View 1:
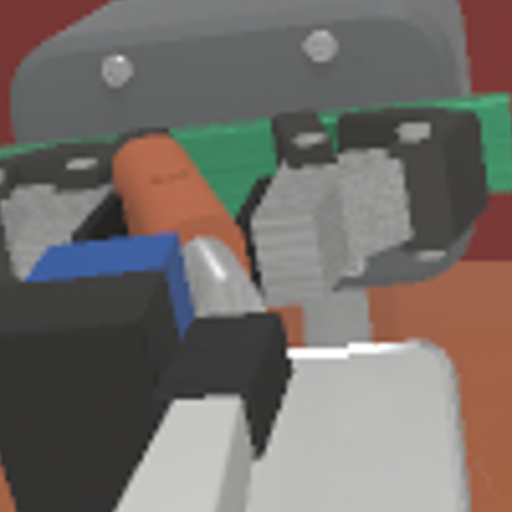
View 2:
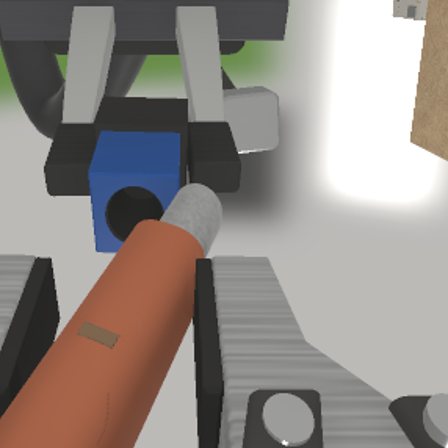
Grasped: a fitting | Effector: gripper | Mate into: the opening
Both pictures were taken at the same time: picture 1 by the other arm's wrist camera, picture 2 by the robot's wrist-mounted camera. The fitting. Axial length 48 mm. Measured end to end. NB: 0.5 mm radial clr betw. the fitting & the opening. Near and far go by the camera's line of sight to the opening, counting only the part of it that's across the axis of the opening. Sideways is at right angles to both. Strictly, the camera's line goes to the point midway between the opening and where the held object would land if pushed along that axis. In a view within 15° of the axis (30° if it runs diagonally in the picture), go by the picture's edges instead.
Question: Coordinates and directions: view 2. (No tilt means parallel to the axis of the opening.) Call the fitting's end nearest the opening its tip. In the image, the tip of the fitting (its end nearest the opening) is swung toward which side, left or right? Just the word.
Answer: right
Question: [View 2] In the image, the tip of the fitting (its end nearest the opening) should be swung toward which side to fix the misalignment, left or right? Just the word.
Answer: left
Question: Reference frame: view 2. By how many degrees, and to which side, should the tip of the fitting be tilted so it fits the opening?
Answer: 22° to the left
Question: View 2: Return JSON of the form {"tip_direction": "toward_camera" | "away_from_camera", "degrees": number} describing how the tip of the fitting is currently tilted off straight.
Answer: {"tip_direction": "toward_camera", "degrees": 4}
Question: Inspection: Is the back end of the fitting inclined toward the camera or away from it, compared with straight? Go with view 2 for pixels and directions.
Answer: The back end is inclined 4° away from the camera.
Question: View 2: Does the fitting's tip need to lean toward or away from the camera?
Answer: It needs to lean away from the camera.
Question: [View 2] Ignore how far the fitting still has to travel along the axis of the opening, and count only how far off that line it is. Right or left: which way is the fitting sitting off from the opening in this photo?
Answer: right
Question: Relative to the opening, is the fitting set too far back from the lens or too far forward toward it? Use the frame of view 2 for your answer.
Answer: Too far forward toward the lens, 4.0 mm.
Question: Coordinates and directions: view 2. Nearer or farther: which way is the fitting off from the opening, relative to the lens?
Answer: Nearer
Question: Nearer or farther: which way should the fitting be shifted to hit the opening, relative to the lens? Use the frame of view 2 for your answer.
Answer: Farther
